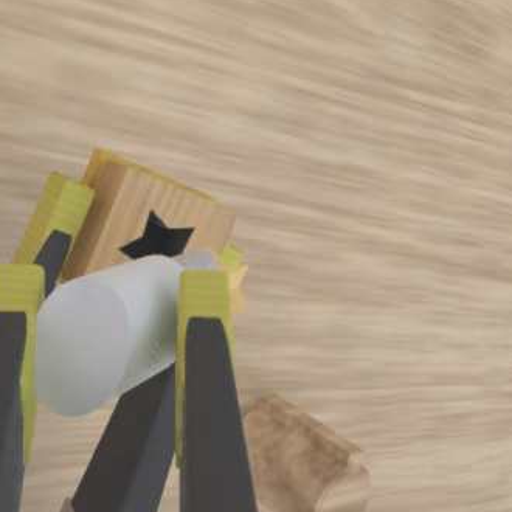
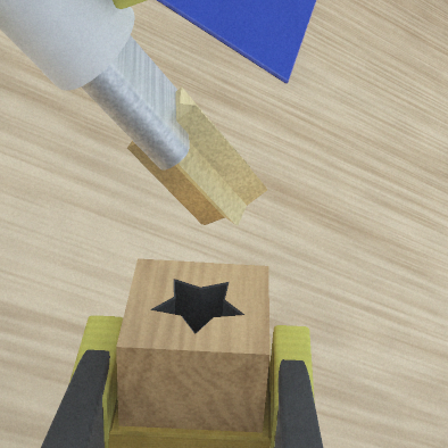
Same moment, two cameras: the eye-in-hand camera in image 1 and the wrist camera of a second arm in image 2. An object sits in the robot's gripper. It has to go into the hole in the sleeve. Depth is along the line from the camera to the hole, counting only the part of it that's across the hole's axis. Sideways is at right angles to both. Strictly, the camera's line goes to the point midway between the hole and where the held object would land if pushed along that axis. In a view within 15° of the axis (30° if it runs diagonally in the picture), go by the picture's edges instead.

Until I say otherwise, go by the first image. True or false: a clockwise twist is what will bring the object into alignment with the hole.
True
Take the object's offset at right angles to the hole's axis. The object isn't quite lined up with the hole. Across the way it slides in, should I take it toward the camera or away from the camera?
toward
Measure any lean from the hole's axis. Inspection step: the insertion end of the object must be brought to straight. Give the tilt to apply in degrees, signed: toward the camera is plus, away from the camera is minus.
36°
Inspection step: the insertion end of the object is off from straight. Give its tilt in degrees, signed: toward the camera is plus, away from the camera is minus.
-36°
